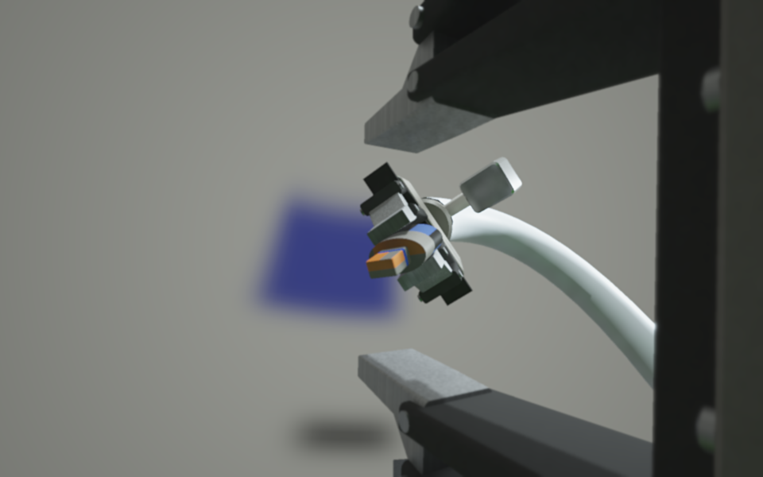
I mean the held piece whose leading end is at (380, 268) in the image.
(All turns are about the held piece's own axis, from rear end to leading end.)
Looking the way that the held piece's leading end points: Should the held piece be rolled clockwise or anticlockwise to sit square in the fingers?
Clockwise
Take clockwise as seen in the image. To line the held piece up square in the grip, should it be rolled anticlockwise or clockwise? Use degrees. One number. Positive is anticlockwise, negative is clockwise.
+21
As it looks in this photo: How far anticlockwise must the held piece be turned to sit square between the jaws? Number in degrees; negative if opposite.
+21
